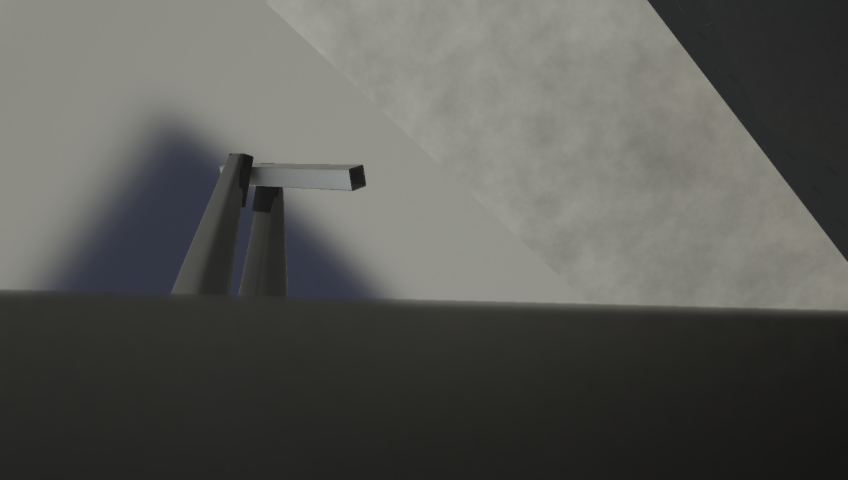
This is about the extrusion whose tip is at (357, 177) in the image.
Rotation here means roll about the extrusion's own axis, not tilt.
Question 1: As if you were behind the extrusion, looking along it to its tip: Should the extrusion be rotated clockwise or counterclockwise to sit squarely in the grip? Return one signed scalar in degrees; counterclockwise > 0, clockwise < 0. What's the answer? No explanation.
26

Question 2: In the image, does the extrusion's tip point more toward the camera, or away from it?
Toward

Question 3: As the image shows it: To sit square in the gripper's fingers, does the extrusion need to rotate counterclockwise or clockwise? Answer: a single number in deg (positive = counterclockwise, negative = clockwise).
-26
